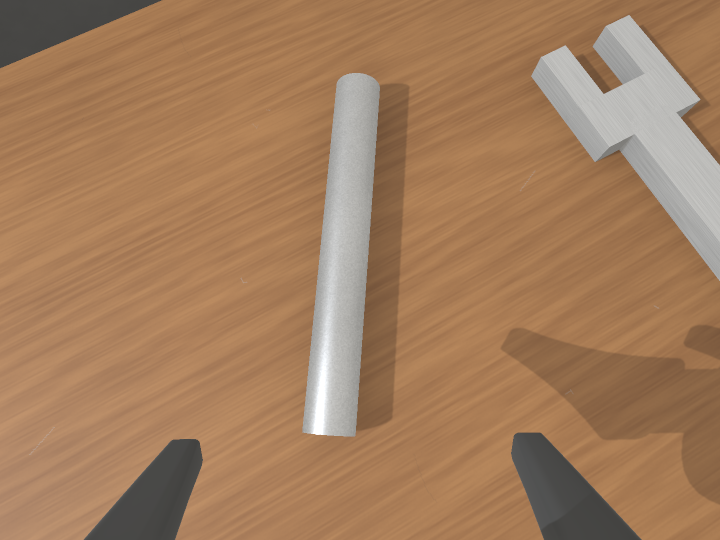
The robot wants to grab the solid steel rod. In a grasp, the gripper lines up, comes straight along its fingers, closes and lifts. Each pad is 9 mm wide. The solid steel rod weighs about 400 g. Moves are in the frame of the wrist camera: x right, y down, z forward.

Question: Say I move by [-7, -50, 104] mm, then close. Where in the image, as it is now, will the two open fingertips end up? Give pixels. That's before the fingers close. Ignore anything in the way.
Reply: [264, 245] and [422, 243]

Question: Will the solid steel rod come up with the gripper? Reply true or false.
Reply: true

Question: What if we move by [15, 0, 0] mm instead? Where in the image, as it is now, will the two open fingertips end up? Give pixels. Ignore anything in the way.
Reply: [269, 451] and [580, 444]

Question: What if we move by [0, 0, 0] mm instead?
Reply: [199, 451] and [510, 444]

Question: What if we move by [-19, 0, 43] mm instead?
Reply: [185, 399] and [408, 395]

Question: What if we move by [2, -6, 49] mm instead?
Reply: [257, 376] and [470, 372]

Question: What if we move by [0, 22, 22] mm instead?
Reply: [228, 503] and [486, 498]

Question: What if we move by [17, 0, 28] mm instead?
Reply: [297, 414] and [544, 409]

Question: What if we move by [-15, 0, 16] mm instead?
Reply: [161, 428] and [433, 422]

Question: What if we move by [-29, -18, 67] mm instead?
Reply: [179, 330] and [371, 327]
